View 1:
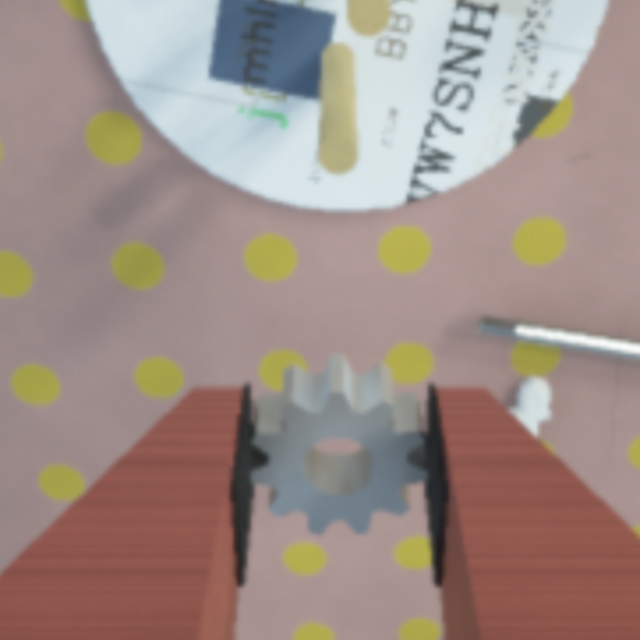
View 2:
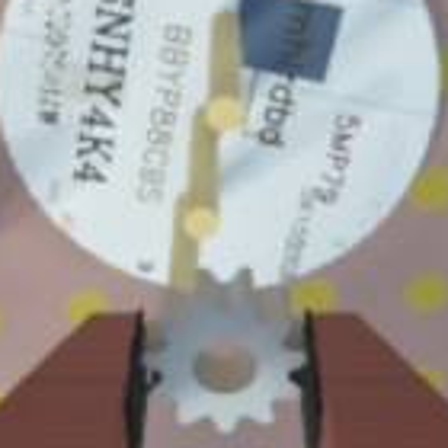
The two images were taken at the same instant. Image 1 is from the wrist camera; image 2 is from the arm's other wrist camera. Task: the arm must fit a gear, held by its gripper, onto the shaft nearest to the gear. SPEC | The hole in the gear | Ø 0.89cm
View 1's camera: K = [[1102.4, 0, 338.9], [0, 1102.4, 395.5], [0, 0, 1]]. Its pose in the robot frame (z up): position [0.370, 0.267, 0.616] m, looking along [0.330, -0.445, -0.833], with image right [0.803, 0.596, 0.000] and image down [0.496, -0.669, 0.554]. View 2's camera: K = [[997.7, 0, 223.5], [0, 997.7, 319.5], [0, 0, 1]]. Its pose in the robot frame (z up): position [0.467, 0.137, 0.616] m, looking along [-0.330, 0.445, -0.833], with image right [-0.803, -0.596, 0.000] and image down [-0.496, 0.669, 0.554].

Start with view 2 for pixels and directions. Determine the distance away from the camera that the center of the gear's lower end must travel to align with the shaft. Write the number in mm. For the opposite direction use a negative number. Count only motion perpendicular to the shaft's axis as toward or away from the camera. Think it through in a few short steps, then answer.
View 2: leading end at (225, 332), shaft at (225, 114)
View 1: leading end at (338, 427), shaft at (338, 155)
Let g be the gap along the axis, d the offset away from view 2's camera, and s the offset to the right in view 2
s ≈ -0.1 mm
In view 2 it looks 30.3 mm out along the axis: 0.37 g + 0.93 d = 30.3
In view 1 it looks 34.5 mm out along the axis: 0.36 g - 0.93 d = 34.5
Solving: g = 88.8 mm, d = -2.7 mm
So: 2.7
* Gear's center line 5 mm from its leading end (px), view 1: (338, 450)
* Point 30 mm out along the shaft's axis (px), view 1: (338, 220)
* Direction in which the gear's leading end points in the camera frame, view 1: [0.00, -0.55, 0.83]
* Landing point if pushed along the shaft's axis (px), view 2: (224, 102)
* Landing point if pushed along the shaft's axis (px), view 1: (338, 169)
